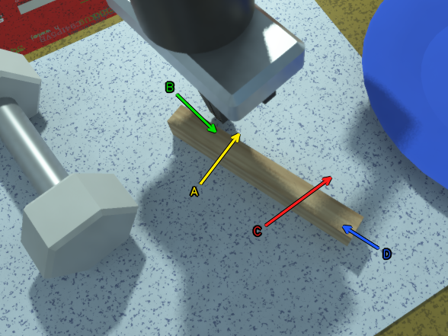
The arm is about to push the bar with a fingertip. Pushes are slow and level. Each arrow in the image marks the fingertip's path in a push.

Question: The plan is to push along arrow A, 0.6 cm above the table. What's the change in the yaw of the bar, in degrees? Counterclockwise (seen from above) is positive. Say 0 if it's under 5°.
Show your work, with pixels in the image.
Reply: The push goes from (200, 183) to (238, 134).
In the image, it goes mostly up.
The center of mass is at (260, 172).
The push's line passes left of the center of mass.
Pushing up, left of the center of mass, turns it clockwise.
Answer: -23
